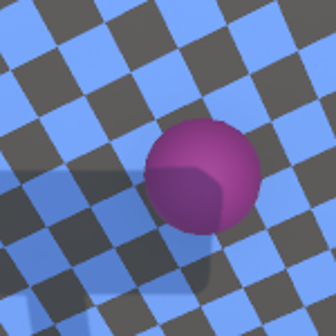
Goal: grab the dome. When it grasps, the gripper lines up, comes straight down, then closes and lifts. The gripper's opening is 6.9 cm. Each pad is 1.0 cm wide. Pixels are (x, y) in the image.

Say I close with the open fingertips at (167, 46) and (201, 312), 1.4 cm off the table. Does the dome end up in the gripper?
No.
